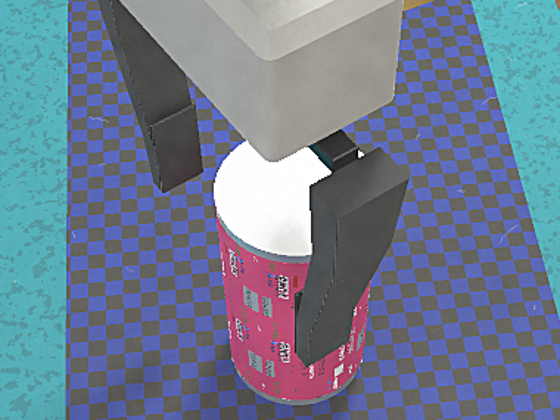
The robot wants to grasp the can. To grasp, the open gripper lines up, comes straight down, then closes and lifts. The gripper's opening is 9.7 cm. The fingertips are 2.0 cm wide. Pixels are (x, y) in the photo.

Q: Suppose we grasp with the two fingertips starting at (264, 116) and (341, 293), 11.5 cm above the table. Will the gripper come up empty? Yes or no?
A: No
